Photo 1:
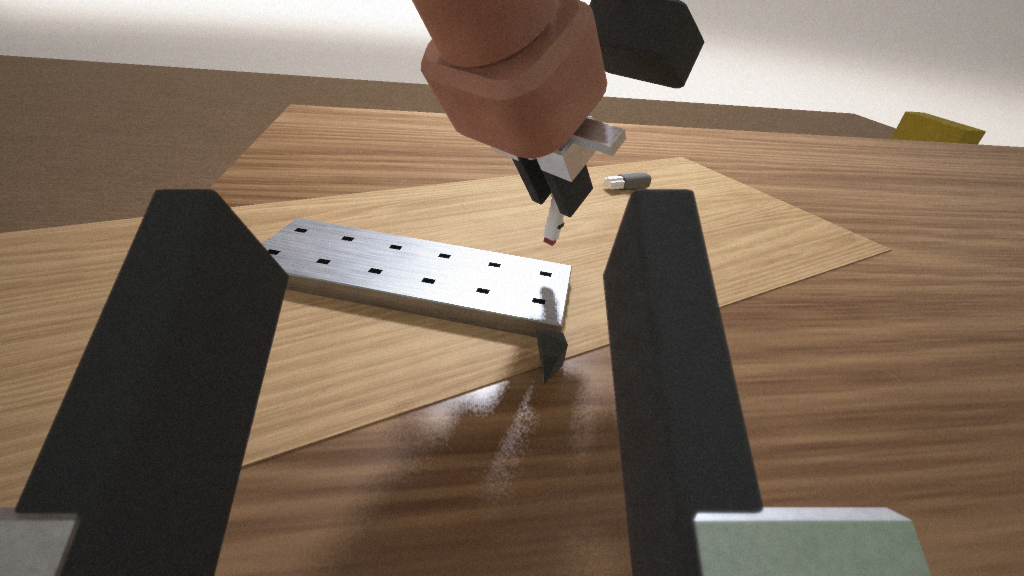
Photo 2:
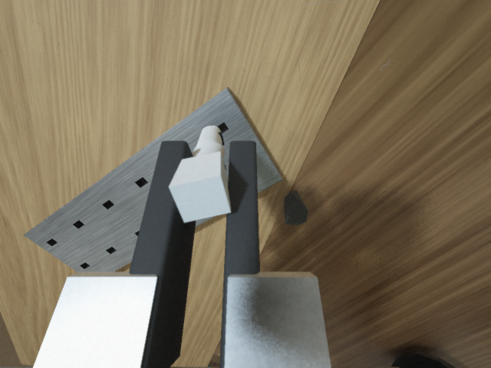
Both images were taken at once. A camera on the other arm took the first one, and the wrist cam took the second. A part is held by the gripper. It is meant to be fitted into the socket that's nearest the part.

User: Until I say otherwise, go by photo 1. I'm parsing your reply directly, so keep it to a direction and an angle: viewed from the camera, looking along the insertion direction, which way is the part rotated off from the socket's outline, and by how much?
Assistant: clockwise 22°
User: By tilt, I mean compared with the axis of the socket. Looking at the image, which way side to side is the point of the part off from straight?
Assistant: Left
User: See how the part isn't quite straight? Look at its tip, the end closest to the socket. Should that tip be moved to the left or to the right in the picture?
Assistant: Right
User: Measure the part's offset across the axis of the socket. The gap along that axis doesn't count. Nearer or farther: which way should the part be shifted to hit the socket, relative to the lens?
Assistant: Nearer
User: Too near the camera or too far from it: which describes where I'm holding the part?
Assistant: Too far from it.
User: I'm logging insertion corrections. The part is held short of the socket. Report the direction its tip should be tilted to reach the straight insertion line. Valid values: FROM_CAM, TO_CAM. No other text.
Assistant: TO_CAM
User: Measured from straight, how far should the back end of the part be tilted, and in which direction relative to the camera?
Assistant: 5°, away from the camera
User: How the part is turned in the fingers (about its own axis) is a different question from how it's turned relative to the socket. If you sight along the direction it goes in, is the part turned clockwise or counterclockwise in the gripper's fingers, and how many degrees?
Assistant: Counterclockwise, 10 degrees
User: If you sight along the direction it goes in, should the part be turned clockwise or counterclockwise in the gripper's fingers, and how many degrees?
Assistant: Clockwise, 10 degrees
